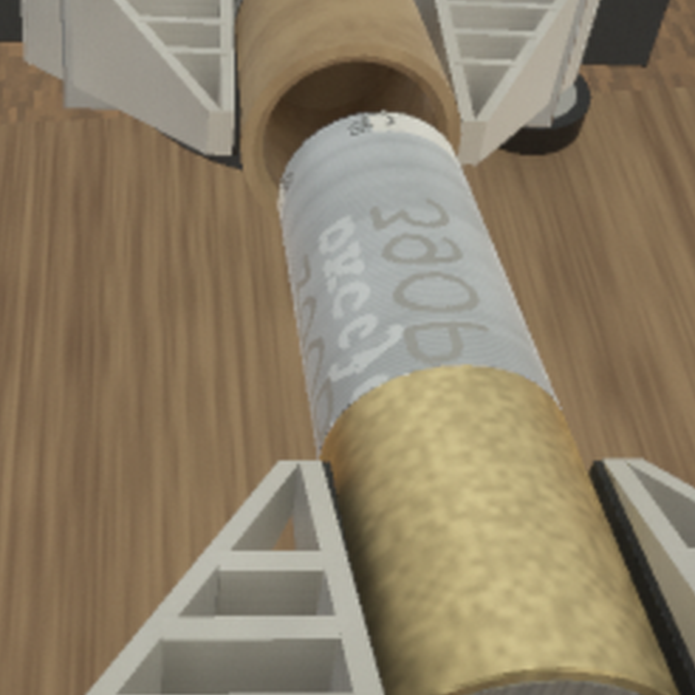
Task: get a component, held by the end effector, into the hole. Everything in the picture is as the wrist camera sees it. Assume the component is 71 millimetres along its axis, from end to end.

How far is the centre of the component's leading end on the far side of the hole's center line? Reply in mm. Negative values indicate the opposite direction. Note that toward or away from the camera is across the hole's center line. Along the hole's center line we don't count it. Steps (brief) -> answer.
Tip at (368, 192), hole at (350, 147)
Gap along the axis ≈ 11.9 mm
Pushed straight in, it lands at (356, 142)
Its miss has a component of 3.0 px to the near side
Scale that way ≈ 7.04 px/mm
Offset = 3.0 / 7.04 = 0.4 mm
So: -0.4
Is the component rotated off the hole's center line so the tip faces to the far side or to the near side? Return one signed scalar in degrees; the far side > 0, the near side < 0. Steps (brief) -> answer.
Tip at (368, 192)
50 mm back along its center line: (460, 526)
If it were straight, that would be at (448, 519)
The difference has a component of 9.4 px to the far side
At about 8.13 px/mm, that's 9.4 / 8.13 = 1.2 mm
Its tail end leans asin(1.2 / 50) = 1° that way, so its tip points to the near side
So: -1
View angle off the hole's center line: 30°
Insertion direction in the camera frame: [0.02, -0.65, 0.76]
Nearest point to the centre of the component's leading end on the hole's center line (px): (361, 197)
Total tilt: 2°
